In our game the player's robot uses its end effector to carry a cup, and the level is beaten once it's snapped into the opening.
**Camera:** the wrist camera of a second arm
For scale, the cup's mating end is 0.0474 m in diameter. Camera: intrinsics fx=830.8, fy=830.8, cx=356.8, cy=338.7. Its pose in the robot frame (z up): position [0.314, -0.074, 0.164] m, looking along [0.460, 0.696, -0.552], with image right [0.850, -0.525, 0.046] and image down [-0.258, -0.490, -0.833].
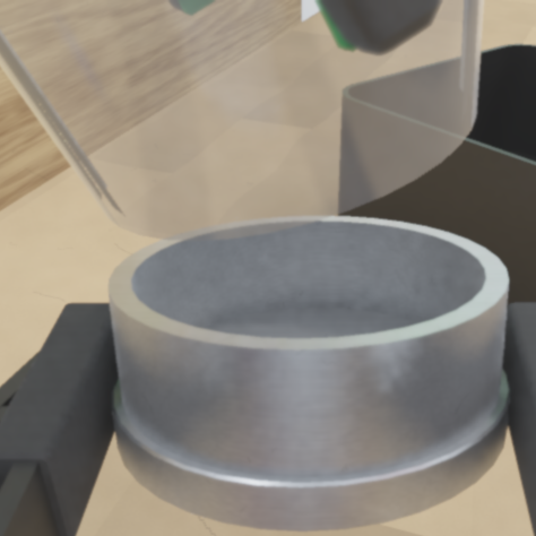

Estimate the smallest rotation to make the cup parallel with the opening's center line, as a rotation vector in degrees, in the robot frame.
[-3, 16, -3]

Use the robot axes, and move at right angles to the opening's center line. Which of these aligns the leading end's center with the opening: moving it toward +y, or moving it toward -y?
+y

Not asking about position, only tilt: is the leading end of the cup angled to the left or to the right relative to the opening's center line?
right

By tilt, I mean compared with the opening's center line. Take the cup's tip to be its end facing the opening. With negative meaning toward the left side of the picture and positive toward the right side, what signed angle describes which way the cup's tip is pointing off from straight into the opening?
+13°

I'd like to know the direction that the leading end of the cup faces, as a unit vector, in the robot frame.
[0.23, -0.11, -0.97]

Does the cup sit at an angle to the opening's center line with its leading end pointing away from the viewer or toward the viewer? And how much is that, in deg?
10° away

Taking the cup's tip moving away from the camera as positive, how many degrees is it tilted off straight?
10°

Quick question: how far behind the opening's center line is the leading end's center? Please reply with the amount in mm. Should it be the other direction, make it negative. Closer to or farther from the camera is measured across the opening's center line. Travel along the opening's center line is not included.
-7.9

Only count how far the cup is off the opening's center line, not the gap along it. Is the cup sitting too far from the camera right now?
No
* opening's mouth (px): x=310, y=268
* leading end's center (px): x=286, y=143
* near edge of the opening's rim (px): x=314, y=338
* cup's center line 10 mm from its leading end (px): x=263, y=64
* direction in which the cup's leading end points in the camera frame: [0.21, 0.80, 0.56]
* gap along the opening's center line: 19.2 mm
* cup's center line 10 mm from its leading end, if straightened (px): x=283, y=58
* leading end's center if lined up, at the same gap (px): x=307, y=131
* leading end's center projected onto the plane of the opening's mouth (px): x=291, y=288
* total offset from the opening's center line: 8.4 mm
